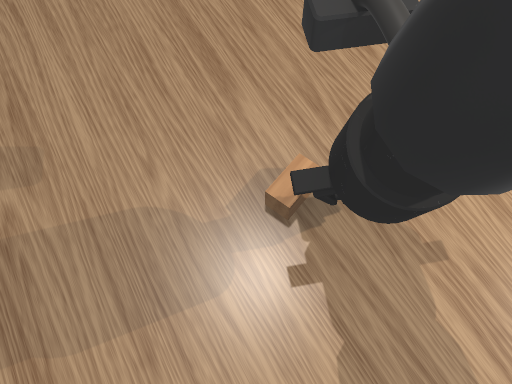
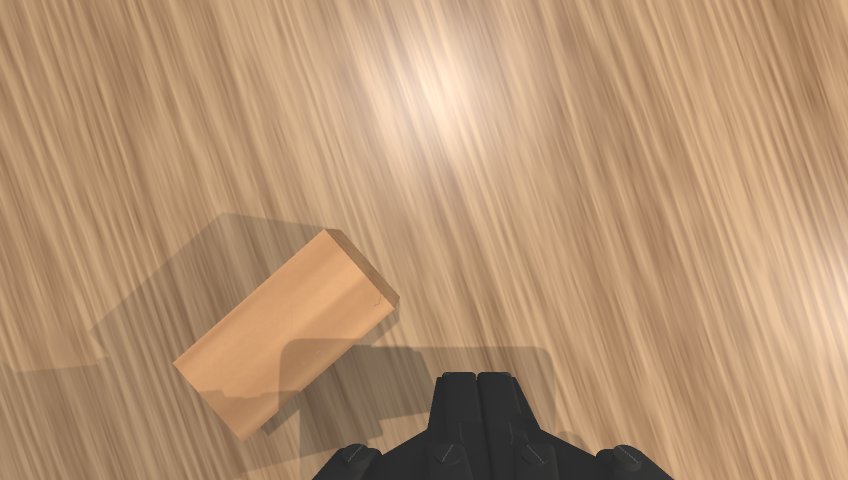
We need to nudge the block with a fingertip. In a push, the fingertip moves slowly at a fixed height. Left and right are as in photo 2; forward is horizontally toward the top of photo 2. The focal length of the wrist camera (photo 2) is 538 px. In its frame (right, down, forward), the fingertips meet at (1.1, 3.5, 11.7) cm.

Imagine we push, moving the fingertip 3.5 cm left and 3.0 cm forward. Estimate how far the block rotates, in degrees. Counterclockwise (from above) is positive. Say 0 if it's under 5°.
55
